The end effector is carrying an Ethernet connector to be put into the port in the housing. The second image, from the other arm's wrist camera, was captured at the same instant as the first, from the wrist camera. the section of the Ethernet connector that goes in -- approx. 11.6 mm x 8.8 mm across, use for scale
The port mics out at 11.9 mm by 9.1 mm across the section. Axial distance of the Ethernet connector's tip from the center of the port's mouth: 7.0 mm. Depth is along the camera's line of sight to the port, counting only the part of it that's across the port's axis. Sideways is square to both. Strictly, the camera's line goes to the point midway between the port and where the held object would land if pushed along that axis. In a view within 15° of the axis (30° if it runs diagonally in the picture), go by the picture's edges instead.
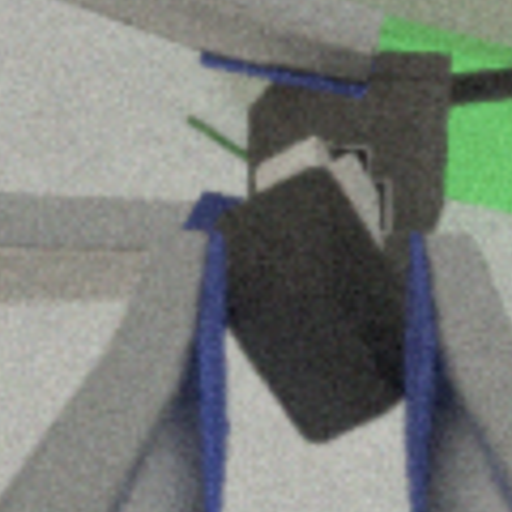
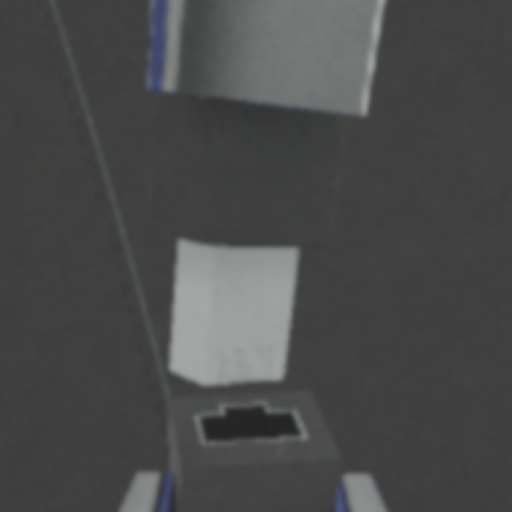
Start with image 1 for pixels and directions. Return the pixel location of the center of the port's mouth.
[332, 203]

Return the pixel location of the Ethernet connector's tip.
[316, 197]

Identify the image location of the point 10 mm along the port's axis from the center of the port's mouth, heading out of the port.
[315, 235]

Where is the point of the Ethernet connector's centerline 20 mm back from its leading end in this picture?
[316, 293]

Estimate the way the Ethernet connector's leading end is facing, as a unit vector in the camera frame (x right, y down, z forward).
[-0.01, -0.55, 0.84]

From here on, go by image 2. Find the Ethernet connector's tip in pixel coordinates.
[227, 375]

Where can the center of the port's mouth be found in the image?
[250, 426]

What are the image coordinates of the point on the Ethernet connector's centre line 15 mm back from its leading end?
[239, 239]

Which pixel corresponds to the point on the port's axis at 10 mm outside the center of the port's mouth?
[251, 348]

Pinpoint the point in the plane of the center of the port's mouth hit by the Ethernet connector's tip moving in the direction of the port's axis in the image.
[226, 429]

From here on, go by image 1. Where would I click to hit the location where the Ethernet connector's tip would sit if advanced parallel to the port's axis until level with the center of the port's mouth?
[328, 176]

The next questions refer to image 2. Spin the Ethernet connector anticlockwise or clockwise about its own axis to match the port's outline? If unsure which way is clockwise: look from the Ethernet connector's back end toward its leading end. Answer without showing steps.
Clockwise

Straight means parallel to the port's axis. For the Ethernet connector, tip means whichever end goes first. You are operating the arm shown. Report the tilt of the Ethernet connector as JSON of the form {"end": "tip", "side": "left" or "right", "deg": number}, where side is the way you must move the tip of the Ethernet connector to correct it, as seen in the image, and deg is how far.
{"end": "tip", "side": "right", "deg": 5}

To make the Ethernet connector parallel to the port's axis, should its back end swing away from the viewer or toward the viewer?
Toward

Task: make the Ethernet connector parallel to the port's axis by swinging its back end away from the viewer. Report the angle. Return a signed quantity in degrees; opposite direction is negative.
-11

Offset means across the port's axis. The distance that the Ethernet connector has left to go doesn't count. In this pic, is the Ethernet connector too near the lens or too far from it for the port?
Too near

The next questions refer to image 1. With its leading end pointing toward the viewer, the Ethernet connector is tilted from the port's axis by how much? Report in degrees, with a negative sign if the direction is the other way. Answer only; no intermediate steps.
+1
